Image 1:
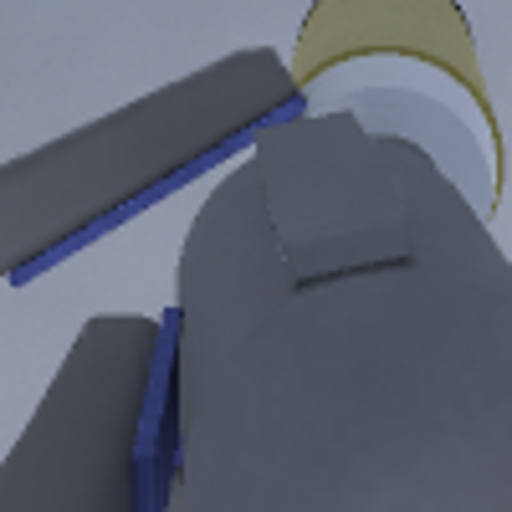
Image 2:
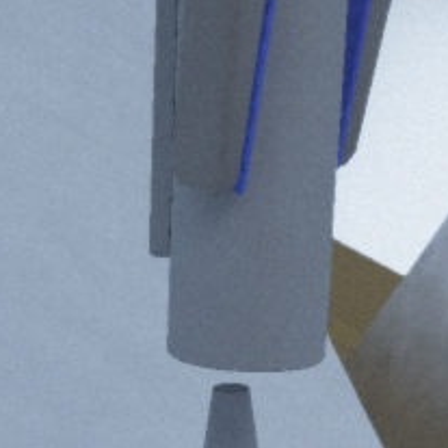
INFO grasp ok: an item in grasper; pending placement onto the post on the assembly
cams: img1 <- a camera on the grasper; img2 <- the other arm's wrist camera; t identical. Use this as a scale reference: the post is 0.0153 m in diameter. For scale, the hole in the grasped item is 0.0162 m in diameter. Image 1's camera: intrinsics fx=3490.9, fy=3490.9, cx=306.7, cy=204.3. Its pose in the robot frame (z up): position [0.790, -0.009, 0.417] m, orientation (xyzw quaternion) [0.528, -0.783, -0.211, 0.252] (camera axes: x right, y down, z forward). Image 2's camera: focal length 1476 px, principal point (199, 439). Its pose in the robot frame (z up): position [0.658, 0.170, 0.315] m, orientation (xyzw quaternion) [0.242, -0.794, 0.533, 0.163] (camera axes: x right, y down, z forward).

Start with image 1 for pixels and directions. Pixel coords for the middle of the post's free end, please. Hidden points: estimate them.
(383, 216)
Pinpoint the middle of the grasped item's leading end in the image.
(335, 291)
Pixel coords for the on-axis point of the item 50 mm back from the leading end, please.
(392, 463)
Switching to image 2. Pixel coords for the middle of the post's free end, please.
(231, 388)
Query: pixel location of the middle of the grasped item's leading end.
(245, 354)
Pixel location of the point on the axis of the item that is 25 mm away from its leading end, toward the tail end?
(256, 140)
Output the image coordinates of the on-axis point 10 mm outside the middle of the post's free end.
(231, 308)
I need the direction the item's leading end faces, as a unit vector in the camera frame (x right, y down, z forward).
[-0.04, 0.96, 0.27]
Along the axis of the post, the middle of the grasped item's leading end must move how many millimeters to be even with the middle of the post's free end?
5.4 mm
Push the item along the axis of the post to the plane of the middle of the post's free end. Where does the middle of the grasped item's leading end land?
(245, 398)
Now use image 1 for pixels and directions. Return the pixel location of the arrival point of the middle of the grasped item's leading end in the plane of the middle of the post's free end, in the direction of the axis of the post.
(336, 278)
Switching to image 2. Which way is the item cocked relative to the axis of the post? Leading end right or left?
left
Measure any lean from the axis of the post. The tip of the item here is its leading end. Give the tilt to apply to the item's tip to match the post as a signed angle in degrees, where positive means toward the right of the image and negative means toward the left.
+2°
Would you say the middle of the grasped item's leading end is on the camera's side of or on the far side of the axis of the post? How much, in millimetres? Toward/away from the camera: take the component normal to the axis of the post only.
camera's side, 4.4 mm
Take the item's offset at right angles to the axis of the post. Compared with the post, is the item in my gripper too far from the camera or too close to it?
It's too close to the camera.
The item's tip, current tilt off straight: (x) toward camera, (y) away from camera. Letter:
x
